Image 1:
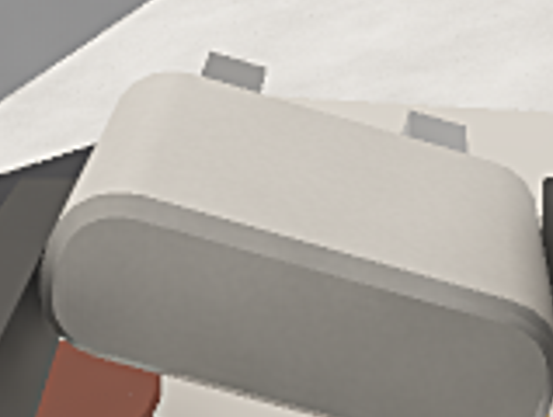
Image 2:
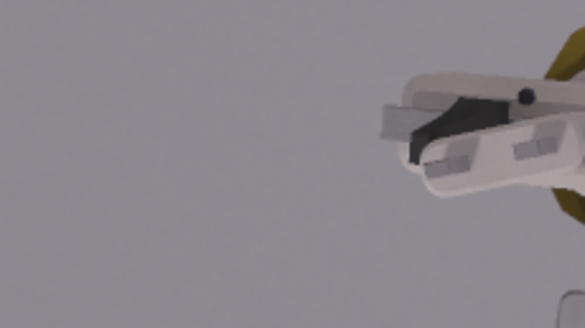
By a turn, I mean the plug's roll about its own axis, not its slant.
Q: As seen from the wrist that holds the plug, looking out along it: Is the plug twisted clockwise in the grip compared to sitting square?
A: yes
